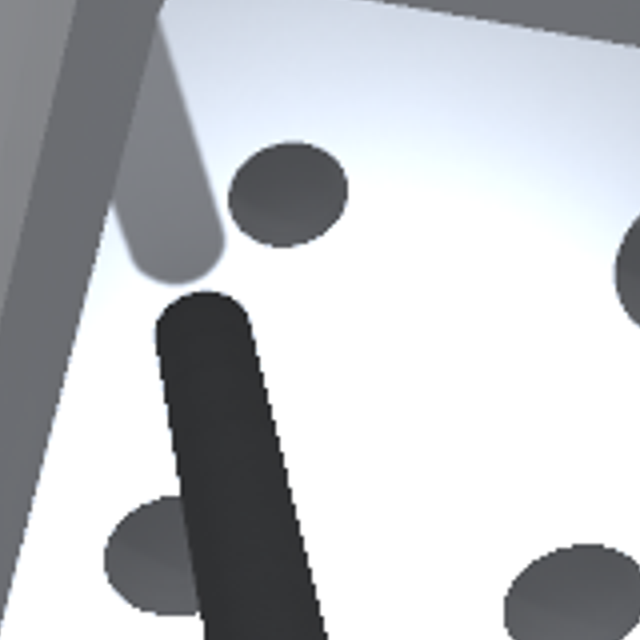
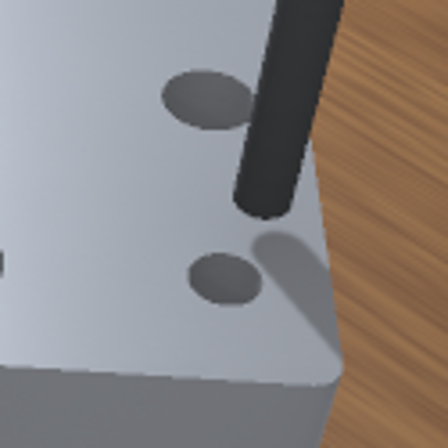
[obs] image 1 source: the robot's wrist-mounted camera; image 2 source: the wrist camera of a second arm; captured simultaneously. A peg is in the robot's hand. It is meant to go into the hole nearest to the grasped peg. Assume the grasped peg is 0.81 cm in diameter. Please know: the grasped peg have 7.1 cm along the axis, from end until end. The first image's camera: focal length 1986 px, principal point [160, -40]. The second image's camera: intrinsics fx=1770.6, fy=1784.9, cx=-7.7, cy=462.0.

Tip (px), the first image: [202, 329]
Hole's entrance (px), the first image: [288, 195]
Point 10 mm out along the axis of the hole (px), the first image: [308, 261]
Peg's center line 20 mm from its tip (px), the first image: [234, 483]
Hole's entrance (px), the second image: [225, 279]
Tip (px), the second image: [261, 201]
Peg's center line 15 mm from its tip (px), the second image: [283, 113]
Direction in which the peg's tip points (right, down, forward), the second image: [-0.07, 0.64, 0.76]
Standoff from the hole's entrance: 4.1 mm
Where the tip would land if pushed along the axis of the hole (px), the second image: [256, 223]
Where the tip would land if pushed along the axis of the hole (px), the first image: [196, 302]
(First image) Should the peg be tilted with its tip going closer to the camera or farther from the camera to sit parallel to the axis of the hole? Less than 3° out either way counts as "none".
none
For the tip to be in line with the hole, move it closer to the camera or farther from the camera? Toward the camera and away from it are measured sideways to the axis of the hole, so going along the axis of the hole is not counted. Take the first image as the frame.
Closer
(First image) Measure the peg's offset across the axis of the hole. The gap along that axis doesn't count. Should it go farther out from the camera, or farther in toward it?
Farther in toward the camera, 8.1 mm.
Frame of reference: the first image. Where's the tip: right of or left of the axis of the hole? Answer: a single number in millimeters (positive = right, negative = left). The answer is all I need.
-9.6
